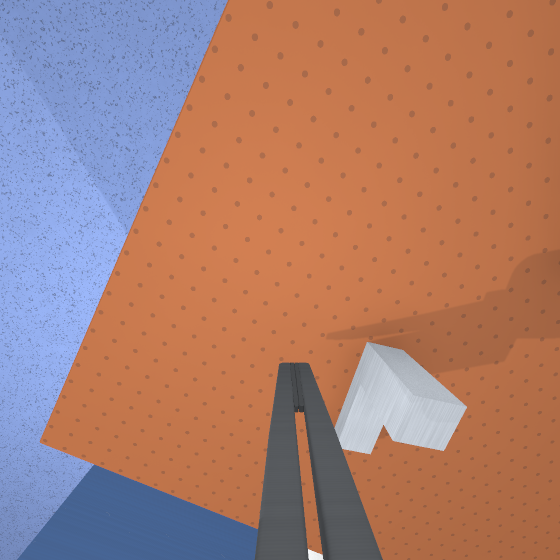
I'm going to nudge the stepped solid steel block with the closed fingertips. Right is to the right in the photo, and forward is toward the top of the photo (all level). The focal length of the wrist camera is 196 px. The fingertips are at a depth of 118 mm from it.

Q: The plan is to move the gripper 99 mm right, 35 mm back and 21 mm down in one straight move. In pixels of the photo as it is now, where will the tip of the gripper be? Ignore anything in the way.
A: [422, 387]

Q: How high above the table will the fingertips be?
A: -1 mm

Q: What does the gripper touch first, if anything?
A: The stepped solid steel block
